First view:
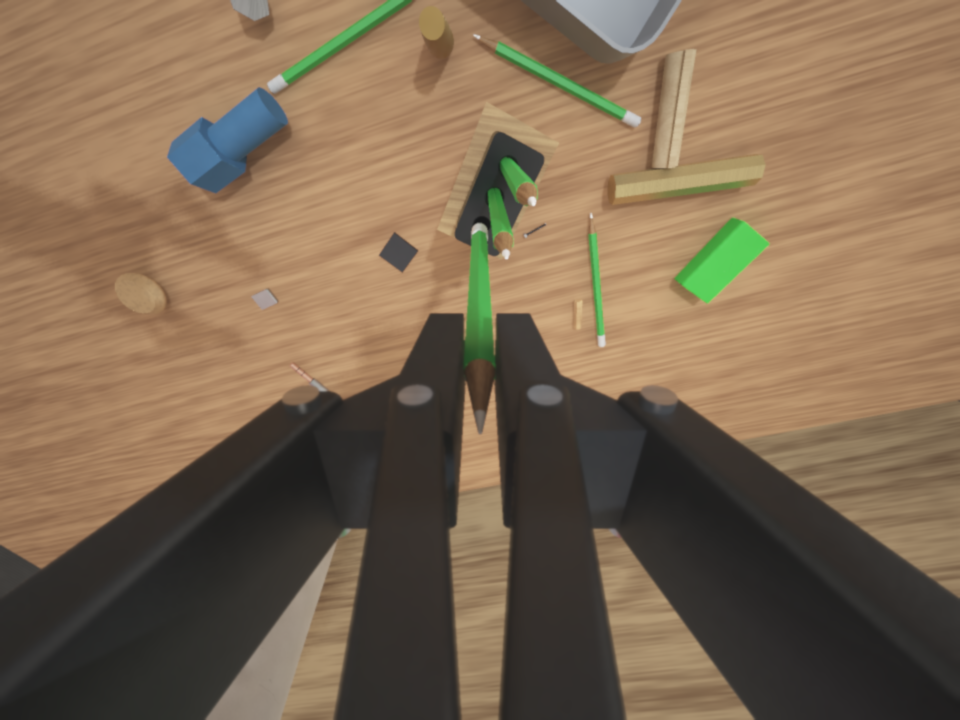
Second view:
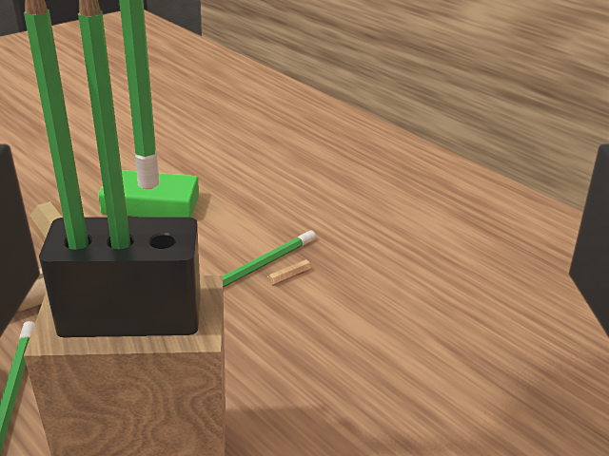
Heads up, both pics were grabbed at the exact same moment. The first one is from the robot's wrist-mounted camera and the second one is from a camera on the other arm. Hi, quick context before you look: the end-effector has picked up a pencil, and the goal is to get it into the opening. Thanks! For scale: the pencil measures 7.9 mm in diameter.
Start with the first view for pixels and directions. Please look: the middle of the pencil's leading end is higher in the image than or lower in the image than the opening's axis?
higher
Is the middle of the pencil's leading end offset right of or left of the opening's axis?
left
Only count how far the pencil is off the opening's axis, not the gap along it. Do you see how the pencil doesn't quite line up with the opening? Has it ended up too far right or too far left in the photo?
It's ended up too far left.
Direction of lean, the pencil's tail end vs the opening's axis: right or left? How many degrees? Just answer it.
0 degrees
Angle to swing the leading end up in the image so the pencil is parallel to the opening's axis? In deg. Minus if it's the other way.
0
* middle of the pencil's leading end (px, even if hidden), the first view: x=479, y=231
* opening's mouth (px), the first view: x=481, y=226
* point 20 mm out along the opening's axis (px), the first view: x=482, y=234
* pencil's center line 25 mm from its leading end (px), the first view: x=479, y=244
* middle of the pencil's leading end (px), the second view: x=148, y=185
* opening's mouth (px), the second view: x=162, y=240
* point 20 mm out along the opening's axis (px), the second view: x=159, y=199
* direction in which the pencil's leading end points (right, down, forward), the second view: [-0.06, 0.81, 0.58]
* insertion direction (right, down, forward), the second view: [-0.06, 0.81, 0.59]
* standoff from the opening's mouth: 28.2 mm
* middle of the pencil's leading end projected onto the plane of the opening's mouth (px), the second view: x=154, y=244
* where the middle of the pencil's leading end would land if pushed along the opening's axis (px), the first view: x=479, y=219
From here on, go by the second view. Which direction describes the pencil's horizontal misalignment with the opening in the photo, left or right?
Left
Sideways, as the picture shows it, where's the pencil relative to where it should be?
Too far left
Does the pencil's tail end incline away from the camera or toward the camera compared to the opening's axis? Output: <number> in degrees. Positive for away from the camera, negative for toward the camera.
0
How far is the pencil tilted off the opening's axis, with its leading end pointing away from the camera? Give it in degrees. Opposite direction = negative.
0
